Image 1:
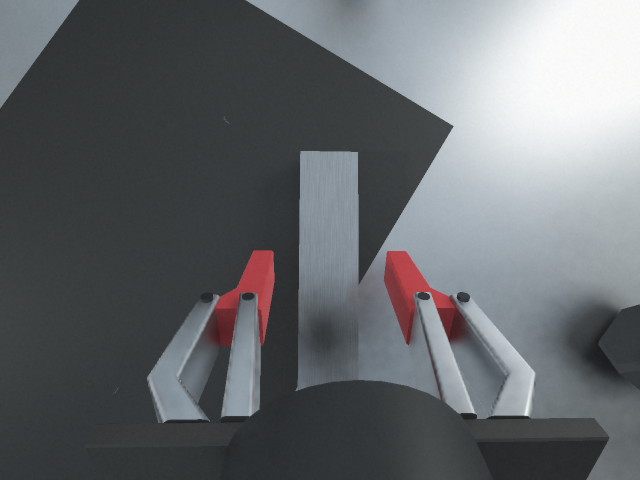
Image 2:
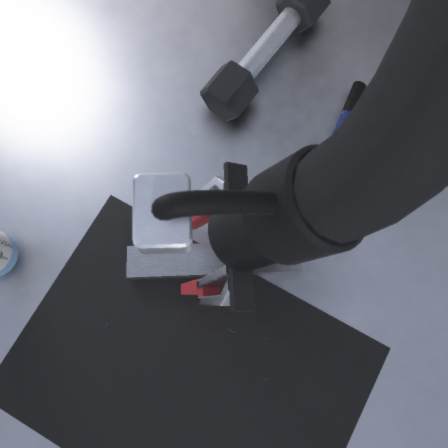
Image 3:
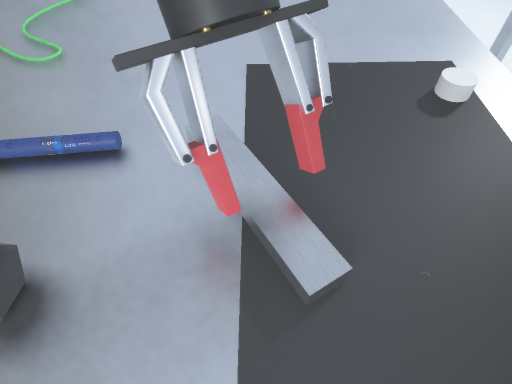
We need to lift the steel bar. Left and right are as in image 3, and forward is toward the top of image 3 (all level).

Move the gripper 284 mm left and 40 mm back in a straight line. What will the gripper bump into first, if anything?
The dumbbell
